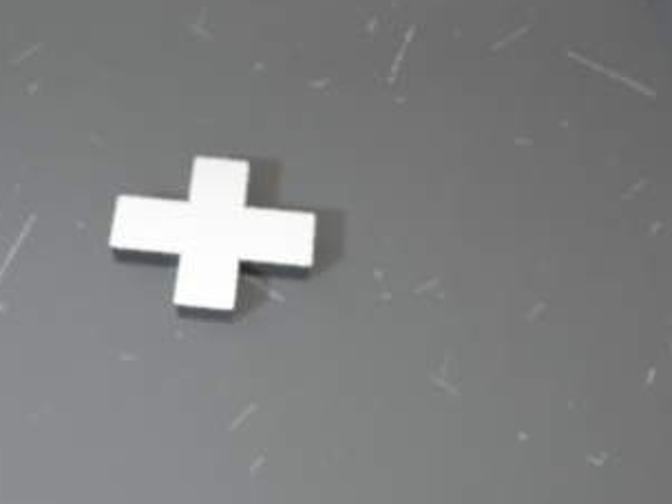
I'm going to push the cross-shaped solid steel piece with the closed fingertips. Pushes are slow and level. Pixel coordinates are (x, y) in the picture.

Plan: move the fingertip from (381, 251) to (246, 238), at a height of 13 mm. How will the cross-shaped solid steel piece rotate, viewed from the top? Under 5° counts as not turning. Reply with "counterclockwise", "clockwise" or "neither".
neither
